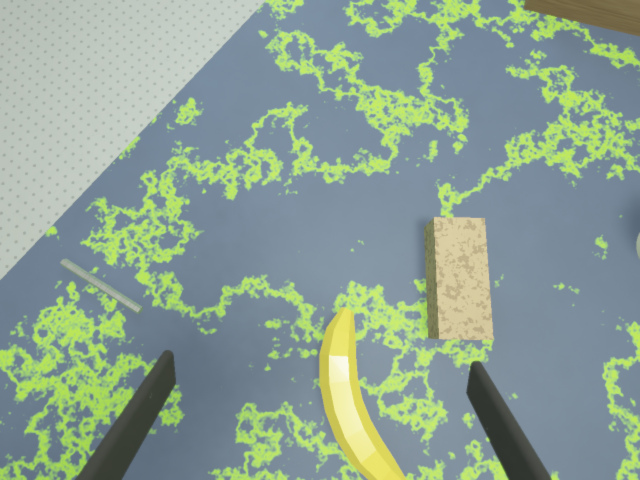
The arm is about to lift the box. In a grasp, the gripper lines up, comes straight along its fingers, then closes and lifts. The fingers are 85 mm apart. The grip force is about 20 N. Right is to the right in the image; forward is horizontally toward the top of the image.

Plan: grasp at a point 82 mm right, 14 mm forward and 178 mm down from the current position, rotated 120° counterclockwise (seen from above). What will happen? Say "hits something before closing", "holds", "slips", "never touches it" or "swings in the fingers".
slips
